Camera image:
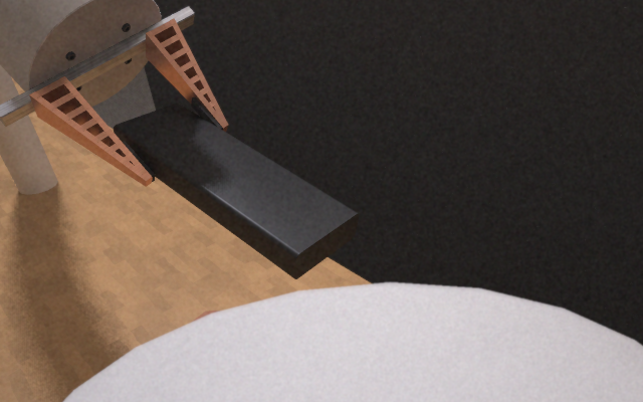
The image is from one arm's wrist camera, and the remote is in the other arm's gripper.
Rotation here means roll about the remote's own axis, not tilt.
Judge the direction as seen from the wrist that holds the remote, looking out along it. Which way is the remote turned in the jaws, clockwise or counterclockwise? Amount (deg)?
12° counterclockwise
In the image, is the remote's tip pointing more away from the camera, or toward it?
toward
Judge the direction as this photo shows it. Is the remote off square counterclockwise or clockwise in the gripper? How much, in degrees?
12° clockwise
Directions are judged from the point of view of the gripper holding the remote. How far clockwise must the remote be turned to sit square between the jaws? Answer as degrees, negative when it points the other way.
+12
